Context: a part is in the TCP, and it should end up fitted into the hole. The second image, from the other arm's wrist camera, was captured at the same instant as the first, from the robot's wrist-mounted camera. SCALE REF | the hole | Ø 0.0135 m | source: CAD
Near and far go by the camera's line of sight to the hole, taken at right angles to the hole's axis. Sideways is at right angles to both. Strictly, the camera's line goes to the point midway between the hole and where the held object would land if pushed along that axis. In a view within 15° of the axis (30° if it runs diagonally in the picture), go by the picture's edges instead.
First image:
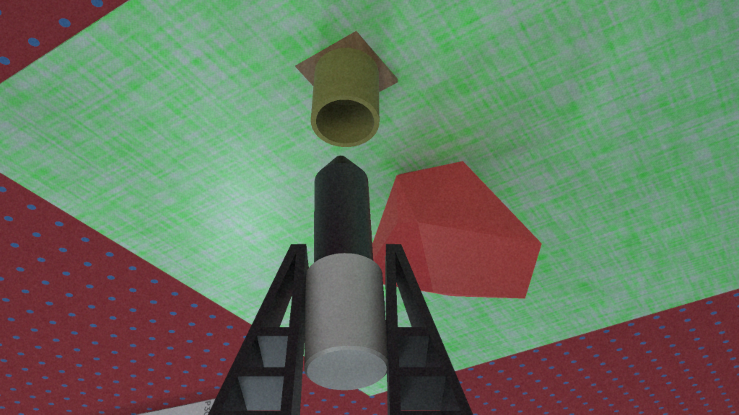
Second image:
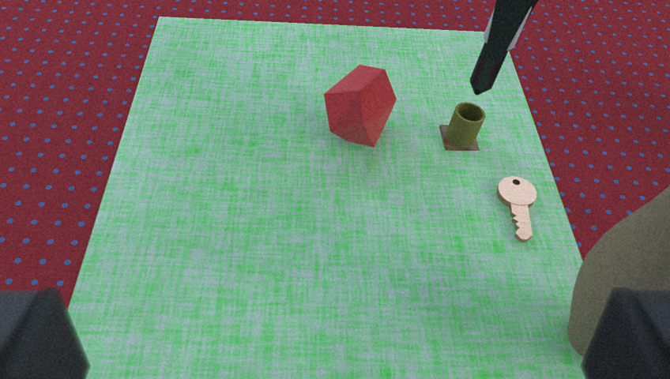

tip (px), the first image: (340, 159)
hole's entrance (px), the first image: (345, 122)
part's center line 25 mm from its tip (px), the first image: (343, 247)
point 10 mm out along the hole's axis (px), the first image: (344, 152)
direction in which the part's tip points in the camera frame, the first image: [-0.05, -0.74, 0.67]
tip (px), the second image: (476, 93)
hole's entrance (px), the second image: (470, 112)
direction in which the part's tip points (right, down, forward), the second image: [-0.13, 0.62, 0.77]
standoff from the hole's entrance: 11 mm
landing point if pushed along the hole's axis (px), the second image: (469, 110)
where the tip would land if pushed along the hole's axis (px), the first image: (342, 125)
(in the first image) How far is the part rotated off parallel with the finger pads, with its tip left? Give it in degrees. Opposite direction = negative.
+3
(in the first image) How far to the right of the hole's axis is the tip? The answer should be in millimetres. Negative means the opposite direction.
-1
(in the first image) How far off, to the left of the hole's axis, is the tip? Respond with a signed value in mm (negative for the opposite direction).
+1
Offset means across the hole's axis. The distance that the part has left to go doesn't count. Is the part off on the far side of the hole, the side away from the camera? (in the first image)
Yes
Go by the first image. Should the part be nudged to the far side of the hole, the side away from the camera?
No
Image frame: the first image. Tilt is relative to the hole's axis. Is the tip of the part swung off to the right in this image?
No.
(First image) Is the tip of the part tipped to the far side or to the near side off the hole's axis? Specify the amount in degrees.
1° to the far side
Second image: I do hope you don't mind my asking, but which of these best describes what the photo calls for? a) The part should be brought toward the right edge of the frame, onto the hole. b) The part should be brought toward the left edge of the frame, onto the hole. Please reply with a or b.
a
